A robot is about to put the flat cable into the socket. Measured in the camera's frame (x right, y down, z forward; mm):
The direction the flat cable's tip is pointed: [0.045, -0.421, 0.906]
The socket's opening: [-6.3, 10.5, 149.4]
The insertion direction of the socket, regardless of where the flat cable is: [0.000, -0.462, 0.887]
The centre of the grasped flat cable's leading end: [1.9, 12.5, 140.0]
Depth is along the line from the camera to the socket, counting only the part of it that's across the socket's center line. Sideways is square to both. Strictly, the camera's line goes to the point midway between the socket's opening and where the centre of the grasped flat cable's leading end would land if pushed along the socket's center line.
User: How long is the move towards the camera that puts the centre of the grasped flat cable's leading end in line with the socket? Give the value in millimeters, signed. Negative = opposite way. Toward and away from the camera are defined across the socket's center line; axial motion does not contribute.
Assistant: -2.8
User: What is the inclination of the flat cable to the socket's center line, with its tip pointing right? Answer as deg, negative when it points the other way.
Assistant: +2.6
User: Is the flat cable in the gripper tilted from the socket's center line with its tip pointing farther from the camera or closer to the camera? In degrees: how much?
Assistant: 2.5° farther
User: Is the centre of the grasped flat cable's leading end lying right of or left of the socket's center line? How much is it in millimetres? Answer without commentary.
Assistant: 8.1 mm right
